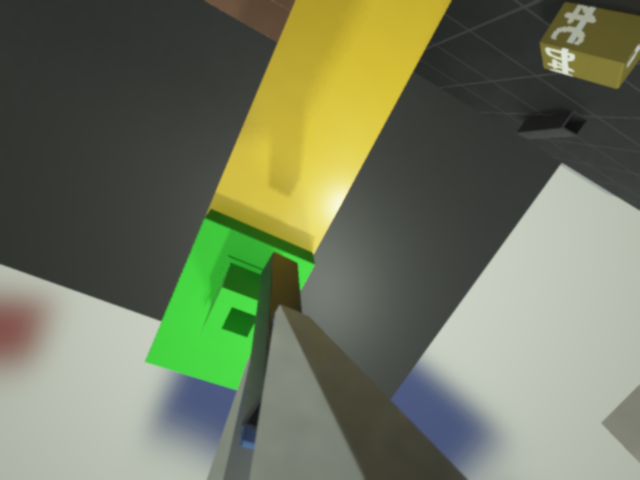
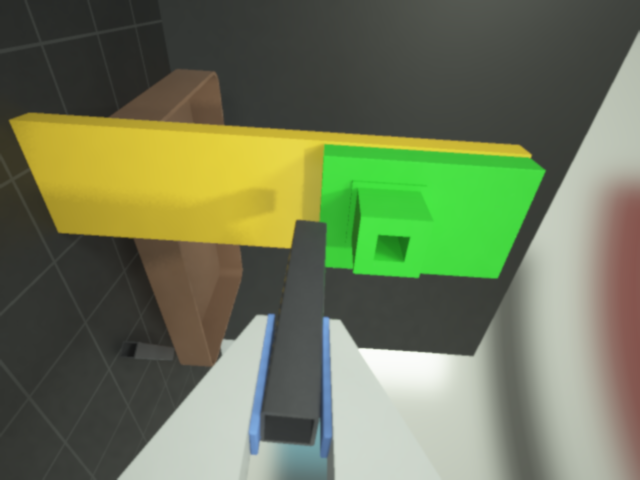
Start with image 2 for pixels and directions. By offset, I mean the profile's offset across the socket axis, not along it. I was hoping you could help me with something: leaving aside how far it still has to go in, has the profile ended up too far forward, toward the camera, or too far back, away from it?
forward
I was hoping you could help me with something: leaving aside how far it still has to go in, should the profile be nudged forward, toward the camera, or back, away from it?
back
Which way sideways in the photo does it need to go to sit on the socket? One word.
right
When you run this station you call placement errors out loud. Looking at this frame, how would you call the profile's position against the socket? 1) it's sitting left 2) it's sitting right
1
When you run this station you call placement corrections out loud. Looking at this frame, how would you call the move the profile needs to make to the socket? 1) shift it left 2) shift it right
2
